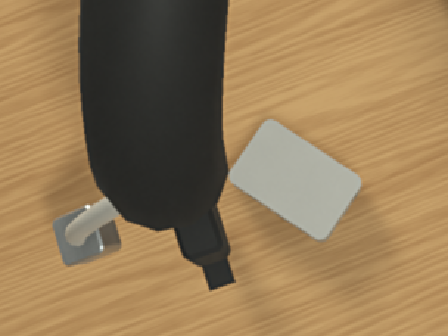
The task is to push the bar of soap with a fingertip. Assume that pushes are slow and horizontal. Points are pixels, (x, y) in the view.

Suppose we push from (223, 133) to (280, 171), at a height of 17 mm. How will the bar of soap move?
It slides along with almost no turn.
